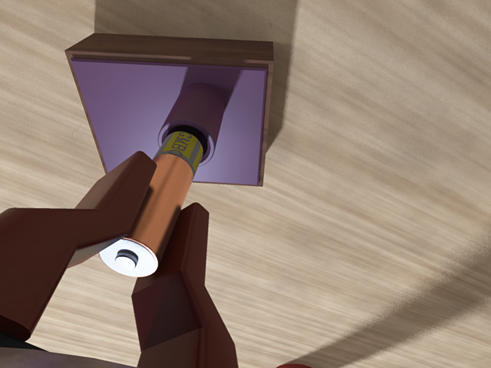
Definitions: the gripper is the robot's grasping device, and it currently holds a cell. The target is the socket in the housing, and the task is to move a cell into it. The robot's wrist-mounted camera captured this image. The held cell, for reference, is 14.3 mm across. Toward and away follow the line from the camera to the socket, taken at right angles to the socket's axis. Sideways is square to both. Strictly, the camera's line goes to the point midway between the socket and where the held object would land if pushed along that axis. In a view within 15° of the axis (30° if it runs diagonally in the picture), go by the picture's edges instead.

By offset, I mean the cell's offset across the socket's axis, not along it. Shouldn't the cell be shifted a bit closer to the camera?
Yes

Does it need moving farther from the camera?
No.

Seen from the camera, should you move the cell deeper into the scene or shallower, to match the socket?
Shallower

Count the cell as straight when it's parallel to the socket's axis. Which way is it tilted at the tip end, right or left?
right

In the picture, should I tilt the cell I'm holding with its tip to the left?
Yes

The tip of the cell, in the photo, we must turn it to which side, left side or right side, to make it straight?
left

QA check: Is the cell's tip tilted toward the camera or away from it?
The tip is tilted 1.7° away from the camera.
